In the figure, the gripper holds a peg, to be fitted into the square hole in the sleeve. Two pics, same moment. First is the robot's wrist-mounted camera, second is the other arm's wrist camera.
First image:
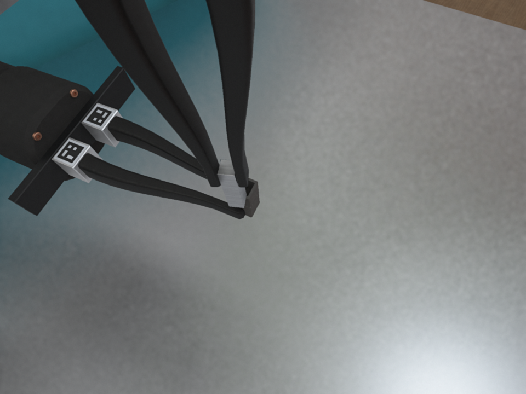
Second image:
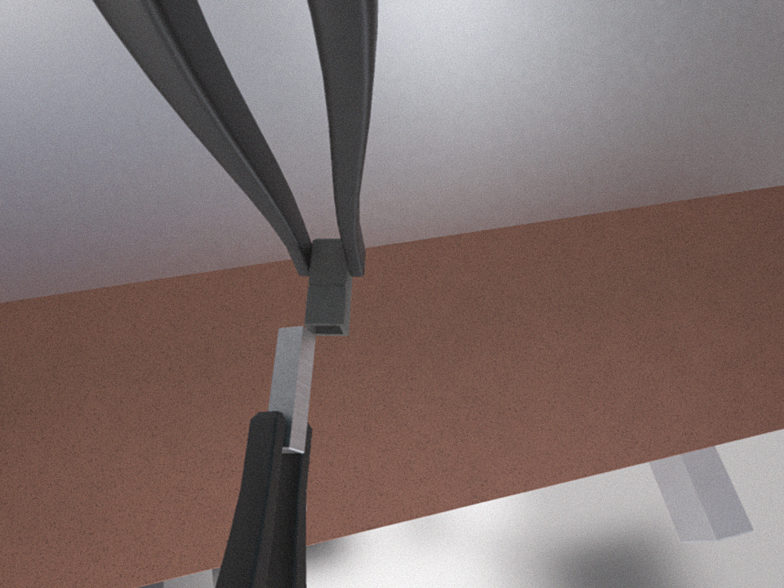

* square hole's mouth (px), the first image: (244, 186)
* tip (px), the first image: (237, 200)
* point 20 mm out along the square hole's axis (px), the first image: (240, 167)
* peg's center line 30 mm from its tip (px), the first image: (228, 169)
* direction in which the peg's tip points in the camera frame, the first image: [0.07, 0.44, 0.90]
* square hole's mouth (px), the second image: (327, 329)
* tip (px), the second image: (297, 331)
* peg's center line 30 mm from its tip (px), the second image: (284, 442)
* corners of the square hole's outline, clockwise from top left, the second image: (309, 325), (339, 325), (343, 334), (315, 334)
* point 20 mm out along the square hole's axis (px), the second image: (320, 403)
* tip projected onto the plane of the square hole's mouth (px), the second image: (297, 330)
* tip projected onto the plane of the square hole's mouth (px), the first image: (238, 200)

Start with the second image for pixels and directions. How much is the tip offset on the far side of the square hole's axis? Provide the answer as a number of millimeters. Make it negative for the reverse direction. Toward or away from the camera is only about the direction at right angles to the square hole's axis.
3

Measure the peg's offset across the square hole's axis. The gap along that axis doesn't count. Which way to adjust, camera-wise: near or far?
Near.

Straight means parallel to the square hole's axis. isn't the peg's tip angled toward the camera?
no

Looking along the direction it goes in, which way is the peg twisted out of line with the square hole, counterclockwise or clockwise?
It's twisted 17° counterclockwise out of line.

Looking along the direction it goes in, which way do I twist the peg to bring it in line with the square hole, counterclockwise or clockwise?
Twist it 17° clockwise.
